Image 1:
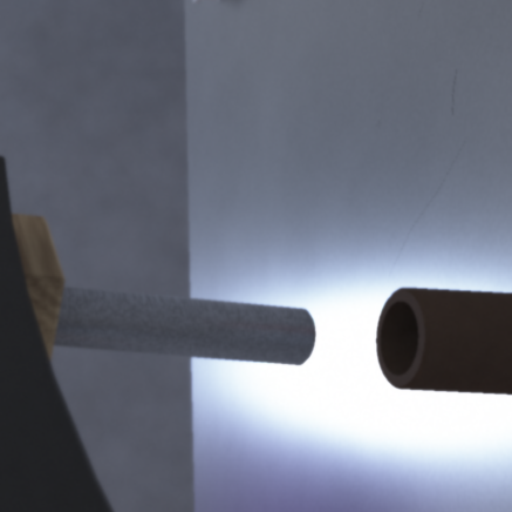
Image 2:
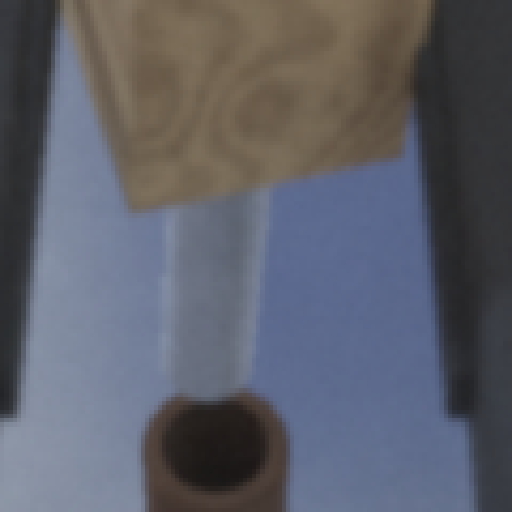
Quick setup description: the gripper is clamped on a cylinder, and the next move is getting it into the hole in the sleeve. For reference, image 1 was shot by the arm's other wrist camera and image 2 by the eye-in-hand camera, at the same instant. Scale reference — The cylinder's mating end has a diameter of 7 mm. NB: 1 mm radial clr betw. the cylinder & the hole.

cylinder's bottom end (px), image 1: (305, 337)
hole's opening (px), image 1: (398, 338)
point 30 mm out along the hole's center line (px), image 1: (151, 325)
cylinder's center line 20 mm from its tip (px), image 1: (142, 323)
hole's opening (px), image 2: (215, 444)
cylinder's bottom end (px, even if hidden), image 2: (206, 366)
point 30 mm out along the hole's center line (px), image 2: (212, 212)
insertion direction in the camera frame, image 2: [0.00, 0.72, 0.69]
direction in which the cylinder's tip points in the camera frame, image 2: [-0.05, 0.72, 0.69]
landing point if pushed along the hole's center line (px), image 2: (208, 444)
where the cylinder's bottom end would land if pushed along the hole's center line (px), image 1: (396, 342)
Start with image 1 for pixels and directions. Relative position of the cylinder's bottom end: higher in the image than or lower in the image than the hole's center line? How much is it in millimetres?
0.5 mm lower
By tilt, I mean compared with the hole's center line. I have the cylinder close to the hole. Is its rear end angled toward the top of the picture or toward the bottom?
Top
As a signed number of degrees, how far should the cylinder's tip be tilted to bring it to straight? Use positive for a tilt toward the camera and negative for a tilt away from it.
+2°
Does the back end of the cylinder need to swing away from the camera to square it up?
Yes
